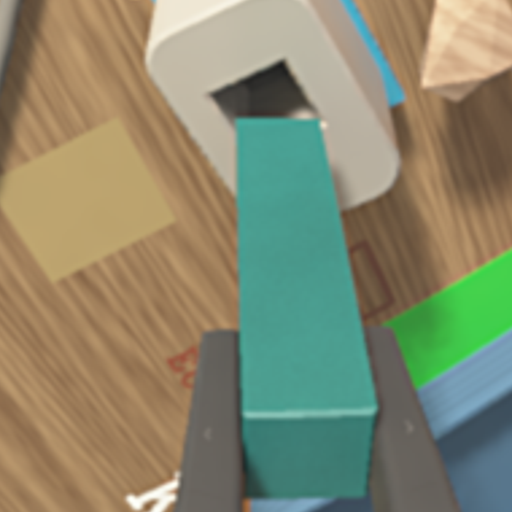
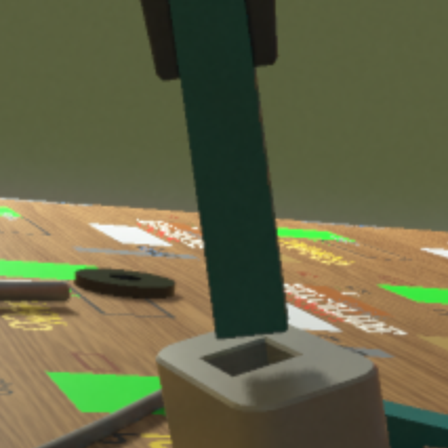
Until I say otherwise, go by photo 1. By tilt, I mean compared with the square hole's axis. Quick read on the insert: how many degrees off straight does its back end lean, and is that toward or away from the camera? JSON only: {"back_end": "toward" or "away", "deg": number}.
{"back_end": "toward", "deg": 8}
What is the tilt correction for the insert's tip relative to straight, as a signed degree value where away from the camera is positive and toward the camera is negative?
-8°
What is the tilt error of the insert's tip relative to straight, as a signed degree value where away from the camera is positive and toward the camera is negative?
+8°
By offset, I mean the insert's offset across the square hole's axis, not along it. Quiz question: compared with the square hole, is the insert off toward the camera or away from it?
Away from it
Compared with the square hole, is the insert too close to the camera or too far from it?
Too far
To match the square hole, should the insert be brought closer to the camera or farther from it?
Closer
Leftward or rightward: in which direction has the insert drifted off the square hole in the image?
Rightward
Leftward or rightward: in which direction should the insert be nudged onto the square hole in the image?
Leftward
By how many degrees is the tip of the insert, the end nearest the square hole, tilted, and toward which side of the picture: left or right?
2° to the left
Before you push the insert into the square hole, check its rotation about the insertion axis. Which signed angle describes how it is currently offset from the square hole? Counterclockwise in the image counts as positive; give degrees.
-29°
